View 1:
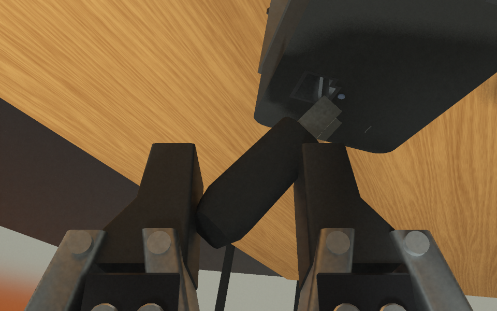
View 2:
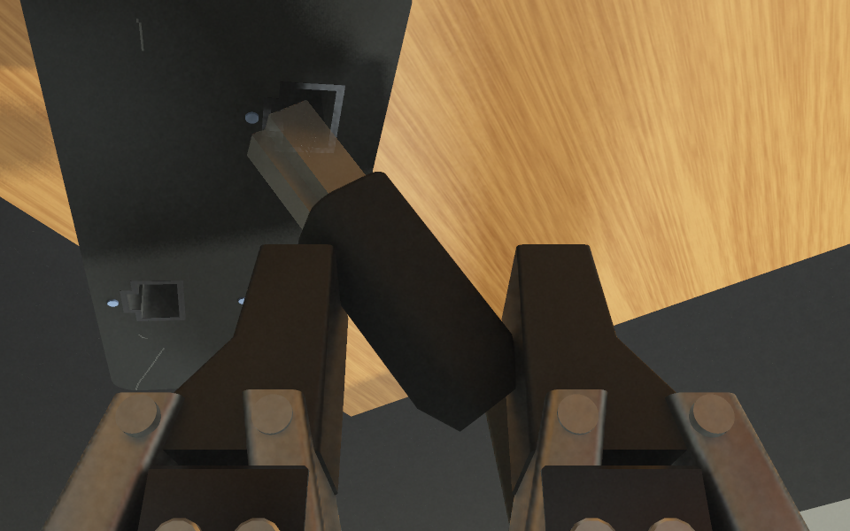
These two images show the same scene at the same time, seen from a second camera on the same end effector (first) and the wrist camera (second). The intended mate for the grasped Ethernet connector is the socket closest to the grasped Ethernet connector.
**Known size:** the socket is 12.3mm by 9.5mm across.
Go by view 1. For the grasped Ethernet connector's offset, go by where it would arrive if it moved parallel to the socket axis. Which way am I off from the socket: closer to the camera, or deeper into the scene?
Deeper into the scene.
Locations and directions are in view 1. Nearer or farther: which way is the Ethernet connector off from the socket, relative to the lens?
Farther
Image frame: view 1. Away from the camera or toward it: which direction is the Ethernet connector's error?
Away from the camera.
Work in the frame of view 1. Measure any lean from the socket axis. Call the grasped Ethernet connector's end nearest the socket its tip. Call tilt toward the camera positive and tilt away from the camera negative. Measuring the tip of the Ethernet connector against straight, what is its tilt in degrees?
-21°
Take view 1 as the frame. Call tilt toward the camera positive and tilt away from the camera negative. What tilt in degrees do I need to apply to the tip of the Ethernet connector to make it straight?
+21°
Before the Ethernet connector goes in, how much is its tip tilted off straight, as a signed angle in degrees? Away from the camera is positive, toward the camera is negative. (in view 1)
+21°
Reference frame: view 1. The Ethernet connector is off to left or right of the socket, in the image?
Right
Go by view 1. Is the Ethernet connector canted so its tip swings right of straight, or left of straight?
Right
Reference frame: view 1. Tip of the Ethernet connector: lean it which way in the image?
Left
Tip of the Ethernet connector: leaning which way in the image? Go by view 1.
Right
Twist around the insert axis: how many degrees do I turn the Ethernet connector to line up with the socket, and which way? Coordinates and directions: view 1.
4°, counterclockwise
